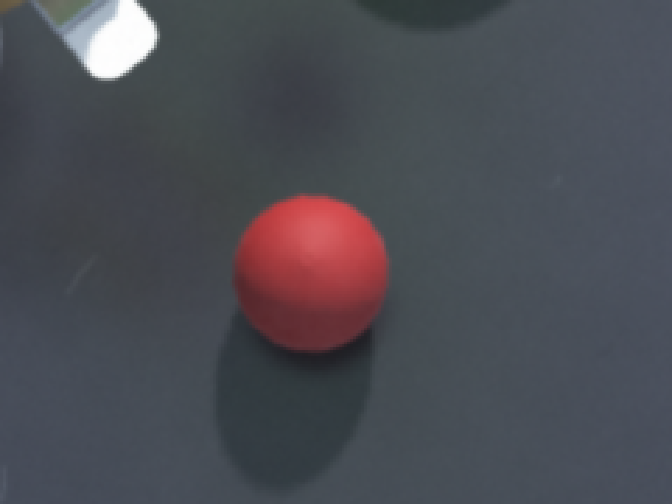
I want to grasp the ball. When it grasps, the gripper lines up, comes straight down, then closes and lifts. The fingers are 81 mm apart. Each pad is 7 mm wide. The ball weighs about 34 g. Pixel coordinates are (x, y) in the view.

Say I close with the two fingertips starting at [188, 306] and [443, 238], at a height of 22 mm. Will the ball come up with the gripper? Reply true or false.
true
